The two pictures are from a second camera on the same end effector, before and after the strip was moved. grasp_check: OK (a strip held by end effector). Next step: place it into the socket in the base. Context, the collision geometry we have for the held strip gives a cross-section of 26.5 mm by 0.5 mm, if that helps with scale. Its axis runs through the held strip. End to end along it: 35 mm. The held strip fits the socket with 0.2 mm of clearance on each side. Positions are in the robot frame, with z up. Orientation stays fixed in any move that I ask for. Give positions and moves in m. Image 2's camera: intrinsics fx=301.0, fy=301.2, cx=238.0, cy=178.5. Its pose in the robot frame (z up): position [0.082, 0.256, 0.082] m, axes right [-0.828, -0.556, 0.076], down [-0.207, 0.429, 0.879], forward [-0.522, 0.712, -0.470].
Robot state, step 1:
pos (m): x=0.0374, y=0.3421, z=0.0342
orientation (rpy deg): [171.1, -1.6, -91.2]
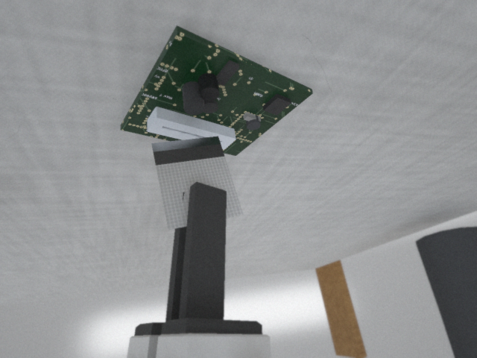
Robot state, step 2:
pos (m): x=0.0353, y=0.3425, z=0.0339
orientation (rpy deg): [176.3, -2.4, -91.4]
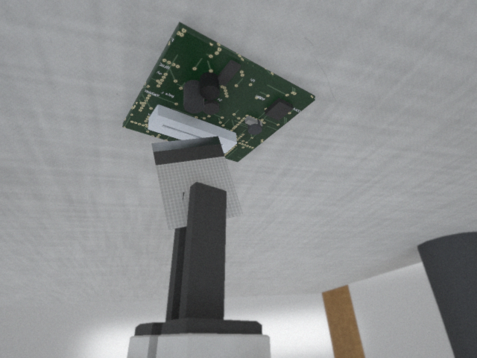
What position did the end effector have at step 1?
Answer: x=0.0374, y=0.3421, z=0.0342

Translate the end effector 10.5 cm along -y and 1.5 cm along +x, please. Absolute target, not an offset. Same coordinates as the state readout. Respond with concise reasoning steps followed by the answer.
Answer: Now at x=0.0353, y=0.3425, z=0.0339
Move by x=0.0150, y=-0.1050, z=0.0000
x: 0.0353 + 0.0150 = 0.0503
y: 0.3425 - 0.1050 = 0.2375
z: 0.0339 + 0.0000 = 0.0339
Final answer: x=0.0503, y=0.2375, z=0.0339

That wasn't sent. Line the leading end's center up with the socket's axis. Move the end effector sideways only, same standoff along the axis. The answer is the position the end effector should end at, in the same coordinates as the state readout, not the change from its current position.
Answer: x=0.0316, y=0.3423, z=0.0339
